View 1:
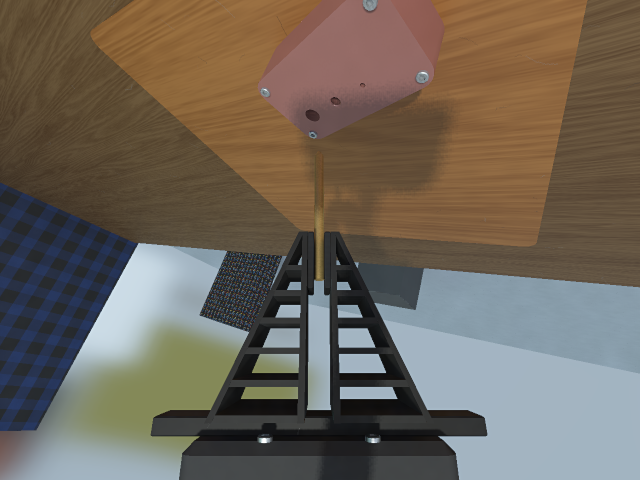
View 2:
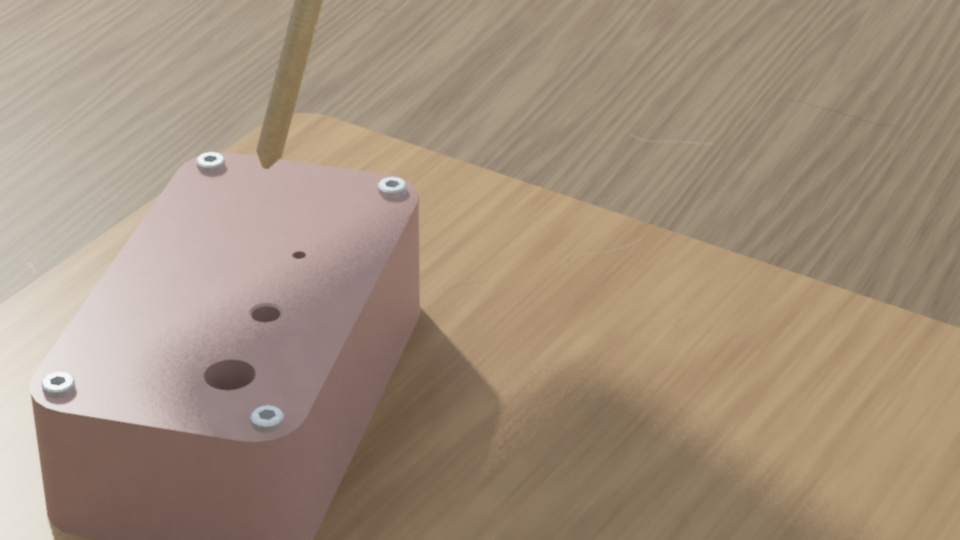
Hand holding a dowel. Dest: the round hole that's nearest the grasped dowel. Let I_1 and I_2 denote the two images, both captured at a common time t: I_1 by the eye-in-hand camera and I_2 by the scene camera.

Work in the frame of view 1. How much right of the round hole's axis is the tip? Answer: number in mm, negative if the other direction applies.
1

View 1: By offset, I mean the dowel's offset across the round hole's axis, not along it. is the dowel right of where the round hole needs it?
yes
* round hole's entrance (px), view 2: (265,312)
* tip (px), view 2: (265,167)

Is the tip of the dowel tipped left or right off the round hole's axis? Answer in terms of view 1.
left

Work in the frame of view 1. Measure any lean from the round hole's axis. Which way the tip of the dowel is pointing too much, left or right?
It points too much to the left.
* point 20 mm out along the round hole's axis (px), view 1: (323,132)
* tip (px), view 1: (319,151)
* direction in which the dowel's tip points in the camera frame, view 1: [0.00, -0.94, 0.34]
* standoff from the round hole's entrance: 30 mm
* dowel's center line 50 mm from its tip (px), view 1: (319,251)
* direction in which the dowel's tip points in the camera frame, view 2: [-0.27, 0.87, 0.42]
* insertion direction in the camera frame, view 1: [0.30, -0.90, 0.33]
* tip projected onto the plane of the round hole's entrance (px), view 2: (274,317)
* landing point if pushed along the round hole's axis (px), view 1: (336,105)

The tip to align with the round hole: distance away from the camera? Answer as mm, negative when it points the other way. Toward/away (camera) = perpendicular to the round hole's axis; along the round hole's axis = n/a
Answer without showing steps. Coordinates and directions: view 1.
-2

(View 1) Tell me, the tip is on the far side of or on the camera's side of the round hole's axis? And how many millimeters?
far side, 2 mm
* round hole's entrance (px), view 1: (335,101)

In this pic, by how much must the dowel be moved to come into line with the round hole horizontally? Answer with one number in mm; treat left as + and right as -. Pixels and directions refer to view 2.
+1 mm
